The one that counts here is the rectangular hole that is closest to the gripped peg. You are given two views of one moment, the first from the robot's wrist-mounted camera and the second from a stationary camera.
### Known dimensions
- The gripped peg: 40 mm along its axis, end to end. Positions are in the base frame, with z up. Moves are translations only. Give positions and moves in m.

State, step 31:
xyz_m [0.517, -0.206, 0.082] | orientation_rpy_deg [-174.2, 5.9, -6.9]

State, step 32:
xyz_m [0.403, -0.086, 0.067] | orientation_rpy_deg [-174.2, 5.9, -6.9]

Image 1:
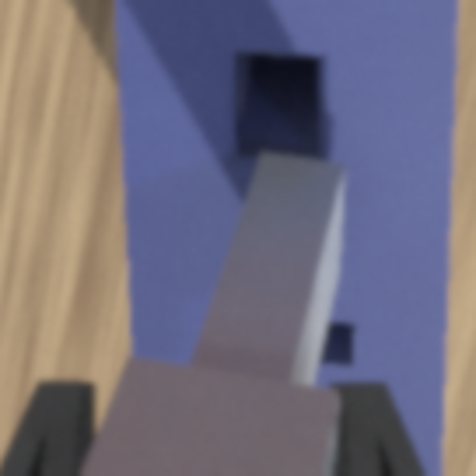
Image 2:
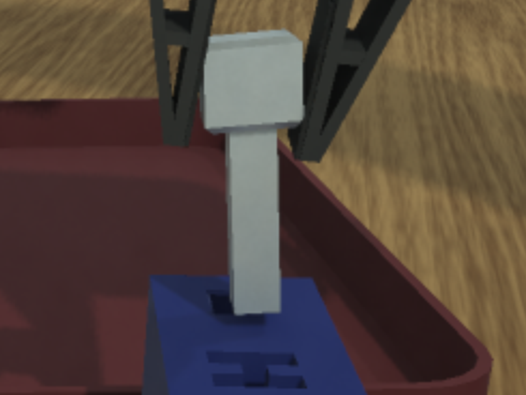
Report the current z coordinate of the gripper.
0.067 m

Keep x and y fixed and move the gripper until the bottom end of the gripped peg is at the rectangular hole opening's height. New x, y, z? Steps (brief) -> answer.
Now at [0.403, -0.086, 0.067]
Move by [0.000, 0.000, -0.002]
x: 0.403 + 0.000 = 0.403
y: -0.086 + 0.000 = -0.086
z: 0.067 - 0.002 = 0.065
Answer: [0.403, -0.086, 0.065]

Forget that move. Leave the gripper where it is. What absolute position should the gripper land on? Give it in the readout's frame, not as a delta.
[0.403, -0.086, 0.067]
